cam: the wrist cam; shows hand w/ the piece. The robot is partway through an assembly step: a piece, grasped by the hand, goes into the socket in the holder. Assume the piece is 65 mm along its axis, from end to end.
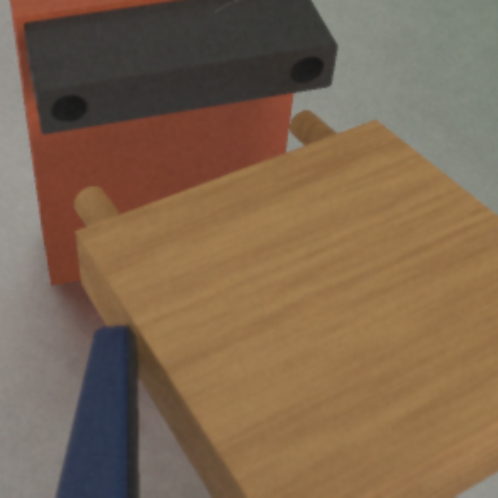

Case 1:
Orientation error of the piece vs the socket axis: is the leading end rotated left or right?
Left

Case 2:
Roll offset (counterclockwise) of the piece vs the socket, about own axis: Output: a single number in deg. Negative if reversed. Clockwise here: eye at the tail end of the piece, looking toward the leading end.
-1

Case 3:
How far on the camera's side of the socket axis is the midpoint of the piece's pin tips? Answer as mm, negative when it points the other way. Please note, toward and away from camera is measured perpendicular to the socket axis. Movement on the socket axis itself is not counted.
-9

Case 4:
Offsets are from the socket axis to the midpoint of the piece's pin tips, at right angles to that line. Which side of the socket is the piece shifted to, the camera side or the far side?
The far side, 9 mm.

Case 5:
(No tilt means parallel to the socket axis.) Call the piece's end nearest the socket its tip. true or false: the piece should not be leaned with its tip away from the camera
true

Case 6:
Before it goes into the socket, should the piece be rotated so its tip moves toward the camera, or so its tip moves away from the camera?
It should be rotated so its tip moves toward the camera.

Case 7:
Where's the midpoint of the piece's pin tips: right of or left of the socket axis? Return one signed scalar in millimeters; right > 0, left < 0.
-3
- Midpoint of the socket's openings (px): (190, 89)
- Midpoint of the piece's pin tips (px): (199, 157)
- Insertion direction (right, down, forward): [-0.21, -0.64, 0.74]
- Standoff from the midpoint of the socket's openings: 7 mm
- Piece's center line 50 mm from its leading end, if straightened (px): (299, 435)
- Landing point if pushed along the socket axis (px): (188, 129)
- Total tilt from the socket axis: 17°
